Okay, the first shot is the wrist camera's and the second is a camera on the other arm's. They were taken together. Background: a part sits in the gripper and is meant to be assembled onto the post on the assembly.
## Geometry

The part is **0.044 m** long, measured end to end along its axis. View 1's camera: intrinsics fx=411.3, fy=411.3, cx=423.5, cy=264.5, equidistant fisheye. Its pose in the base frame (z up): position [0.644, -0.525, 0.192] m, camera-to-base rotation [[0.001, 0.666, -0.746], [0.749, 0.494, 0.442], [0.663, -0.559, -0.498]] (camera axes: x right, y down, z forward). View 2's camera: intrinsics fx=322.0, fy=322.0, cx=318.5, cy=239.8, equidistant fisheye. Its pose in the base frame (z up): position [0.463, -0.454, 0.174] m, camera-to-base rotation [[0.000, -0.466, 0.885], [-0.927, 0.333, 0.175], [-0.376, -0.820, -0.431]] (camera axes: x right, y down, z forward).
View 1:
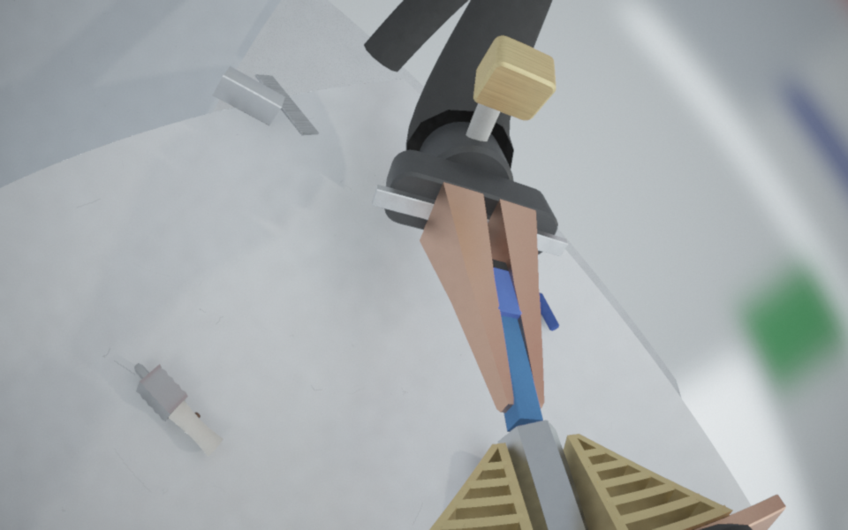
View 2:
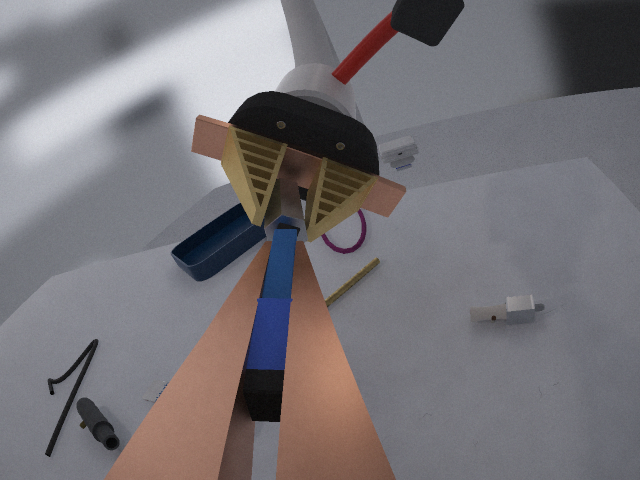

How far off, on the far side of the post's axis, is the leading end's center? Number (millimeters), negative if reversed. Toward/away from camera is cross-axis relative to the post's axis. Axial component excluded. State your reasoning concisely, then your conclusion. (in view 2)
View 2: leading end at (286, 234), post at (285, 238)
View 1: leading end at (527, 434), post at (525, 426)
Let g be the gap along the axis, d the offset away from view 2's camera, and s the offset to the right in view 2
s ≈ 0.0 mm
In view 2 it looks 1.7 mm out along the axis: 0.51 g - 0.86 d = 1.7
In view 1 it looks 3.0 mm out along the axis: 0.9 g + 0.4 d - 0.2 s = 3.0
Solving: g = 3.3 mm, d = 0.0 mm
So: 0.0

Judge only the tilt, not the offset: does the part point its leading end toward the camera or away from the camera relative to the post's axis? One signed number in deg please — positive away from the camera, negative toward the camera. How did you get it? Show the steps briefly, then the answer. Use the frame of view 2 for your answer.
Leading end at (286, 234)
30 mm back along its center line: (284, 204)
If it were straight, that would be at (290, 205)
The difference has a component of 0.3 px toward the camera
At about 1.75 px/mm, that's 0.3 / 1.75 = 0.2 mm
Its rear end leans asin(0.2 / 30) = 0° that way
So: 0

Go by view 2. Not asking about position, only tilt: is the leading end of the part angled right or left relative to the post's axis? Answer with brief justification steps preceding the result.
Leading end at (286, 234)
30 mm back along its center line: (284, 204)
If it were straight, that would be at (290, 205)
The difference has a component of 6.2 px left
At about 1.92 px/mm, that's 6.2 / 1.92 = 3.2 mm
Its rear end leans asin(3.2 / 30) = 6° that way, so its leading end points right
So: Right

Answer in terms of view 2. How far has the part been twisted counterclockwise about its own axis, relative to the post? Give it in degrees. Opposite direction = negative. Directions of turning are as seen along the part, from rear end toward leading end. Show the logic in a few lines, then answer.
Across its leading end, its midline runs from (265, 229) to (306, 239)
Matched to the post, that would run from (264, 235) to (308, 233)
So it's rolled about 20° counterclockwise
So: 20
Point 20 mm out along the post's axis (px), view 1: (536, 480)
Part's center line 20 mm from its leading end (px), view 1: (544, 489)
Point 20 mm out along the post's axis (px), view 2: (288, 217)
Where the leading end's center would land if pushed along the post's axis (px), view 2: (285, 238)
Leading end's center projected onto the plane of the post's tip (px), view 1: (525, 426)
